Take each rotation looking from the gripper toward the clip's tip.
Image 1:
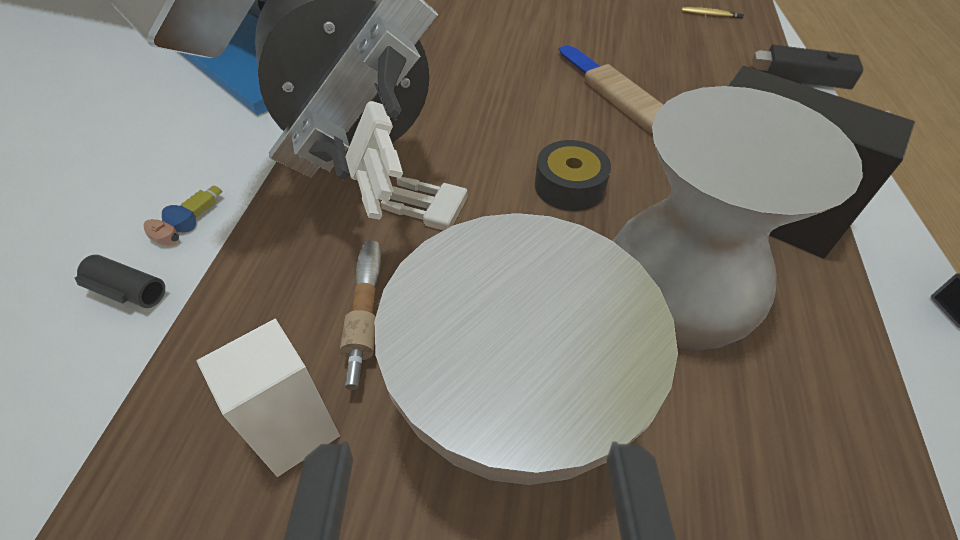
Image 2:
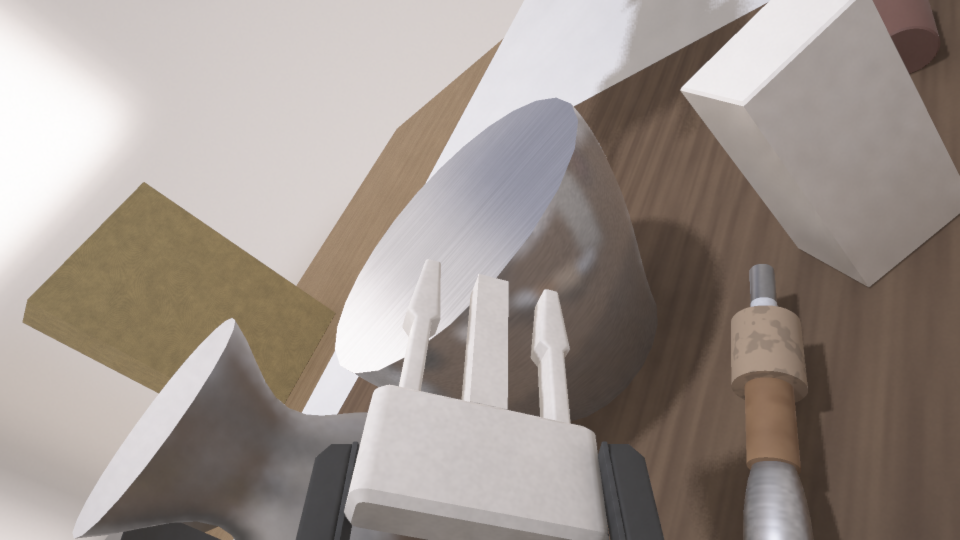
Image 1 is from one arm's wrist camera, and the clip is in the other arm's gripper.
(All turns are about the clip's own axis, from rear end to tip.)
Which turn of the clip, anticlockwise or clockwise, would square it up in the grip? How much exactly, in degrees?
anticlockwise, 16°
